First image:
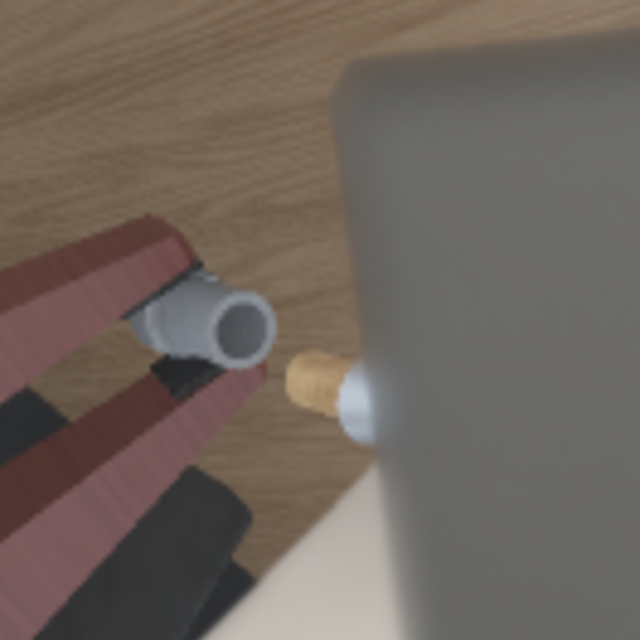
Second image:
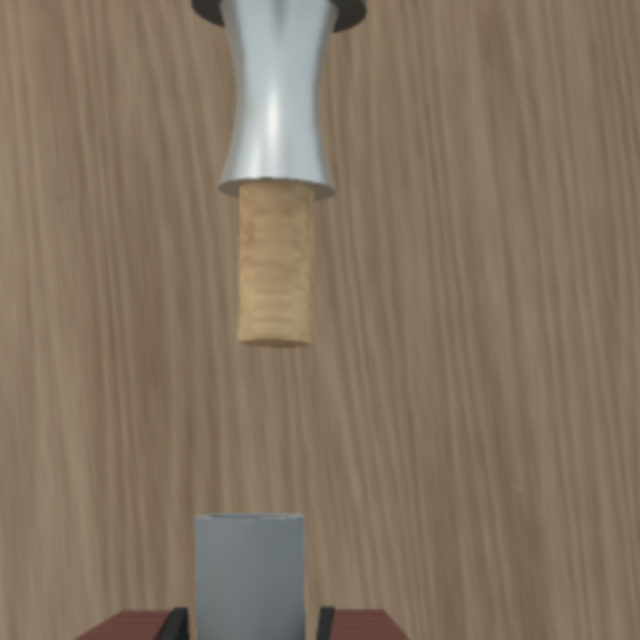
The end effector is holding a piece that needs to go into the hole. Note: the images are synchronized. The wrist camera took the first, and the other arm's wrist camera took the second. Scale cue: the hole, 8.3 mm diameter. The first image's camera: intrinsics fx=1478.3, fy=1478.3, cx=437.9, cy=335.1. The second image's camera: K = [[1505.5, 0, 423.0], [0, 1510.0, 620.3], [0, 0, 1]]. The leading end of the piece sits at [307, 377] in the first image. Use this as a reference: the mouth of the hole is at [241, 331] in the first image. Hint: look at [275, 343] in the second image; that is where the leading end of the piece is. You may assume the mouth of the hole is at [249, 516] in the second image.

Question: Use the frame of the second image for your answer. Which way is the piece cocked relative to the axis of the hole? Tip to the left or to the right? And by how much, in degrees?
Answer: 2 deg left
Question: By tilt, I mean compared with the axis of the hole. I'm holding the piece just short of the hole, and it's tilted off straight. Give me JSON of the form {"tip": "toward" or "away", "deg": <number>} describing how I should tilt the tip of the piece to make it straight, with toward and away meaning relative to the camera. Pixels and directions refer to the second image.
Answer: {"tip": "away", "deg": 3}
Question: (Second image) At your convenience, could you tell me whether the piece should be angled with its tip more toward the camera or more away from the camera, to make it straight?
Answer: Away
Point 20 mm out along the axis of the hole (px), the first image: [314, 357]
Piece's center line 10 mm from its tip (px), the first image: [351, 391]
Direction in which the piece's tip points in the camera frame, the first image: [-0.64, -0.15, 0.76]
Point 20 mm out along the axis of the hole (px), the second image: [246, 319]
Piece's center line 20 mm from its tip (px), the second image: [277, 142]
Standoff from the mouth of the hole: 17.5 mm
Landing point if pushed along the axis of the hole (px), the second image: [277, 516]
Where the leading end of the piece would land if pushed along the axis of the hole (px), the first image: [244, 353]
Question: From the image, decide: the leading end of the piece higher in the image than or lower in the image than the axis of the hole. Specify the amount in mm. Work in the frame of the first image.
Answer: 2.9 mm lower
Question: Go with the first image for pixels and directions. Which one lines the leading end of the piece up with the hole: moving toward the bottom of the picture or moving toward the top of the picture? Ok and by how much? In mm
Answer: 2.9 mm up
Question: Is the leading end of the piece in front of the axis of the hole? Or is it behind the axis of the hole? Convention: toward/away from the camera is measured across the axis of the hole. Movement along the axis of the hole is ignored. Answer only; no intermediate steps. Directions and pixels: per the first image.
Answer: Behind
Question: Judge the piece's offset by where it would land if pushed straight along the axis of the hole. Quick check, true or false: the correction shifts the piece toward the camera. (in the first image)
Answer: True
